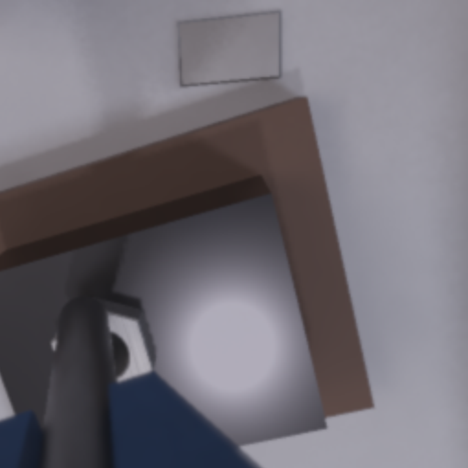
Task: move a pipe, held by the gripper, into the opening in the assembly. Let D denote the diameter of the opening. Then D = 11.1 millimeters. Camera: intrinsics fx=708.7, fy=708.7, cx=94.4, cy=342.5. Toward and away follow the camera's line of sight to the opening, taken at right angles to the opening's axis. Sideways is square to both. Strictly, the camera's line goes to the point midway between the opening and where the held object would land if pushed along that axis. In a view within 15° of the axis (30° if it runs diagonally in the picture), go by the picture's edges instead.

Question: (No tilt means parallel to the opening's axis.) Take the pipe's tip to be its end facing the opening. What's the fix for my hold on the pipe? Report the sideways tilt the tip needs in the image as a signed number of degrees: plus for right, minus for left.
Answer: 7°
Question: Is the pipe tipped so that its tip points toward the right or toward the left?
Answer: Its tip points toward the left.
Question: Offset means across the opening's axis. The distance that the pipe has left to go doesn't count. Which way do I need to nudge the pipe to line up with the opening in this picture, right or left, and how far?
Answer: Right, 6.4 mm
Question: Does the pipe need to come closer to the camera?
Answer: No.
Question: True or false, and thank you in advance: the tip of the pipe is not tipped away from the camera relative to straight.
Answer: False
